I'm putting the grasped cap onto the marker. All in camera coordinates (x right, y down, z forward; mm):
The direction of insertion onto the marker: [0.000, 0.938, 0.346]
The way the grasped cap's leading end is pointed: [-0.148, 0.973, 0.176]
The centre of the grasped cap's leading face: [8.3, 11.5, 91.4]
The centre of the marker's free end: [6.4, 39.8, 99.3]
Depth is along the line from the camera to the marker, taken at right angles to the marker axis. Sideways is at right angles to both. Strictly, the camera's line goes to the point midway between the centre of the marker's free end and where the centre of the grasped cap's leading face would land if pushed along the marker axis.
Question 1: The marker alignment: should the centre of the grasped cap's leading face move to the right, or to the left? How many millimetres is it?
left, 1.7 mm
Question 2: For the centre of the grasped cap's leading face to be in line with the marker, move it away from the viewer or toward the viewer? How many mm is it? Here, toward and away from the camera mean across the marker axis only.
toward, 2.5 mm
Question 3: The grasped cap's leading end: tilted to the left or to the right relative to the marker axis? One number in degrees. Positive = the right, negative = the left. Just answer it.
-8
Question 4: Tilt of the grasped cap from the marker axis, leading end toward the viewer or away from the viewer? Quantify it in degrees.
toward, 11°
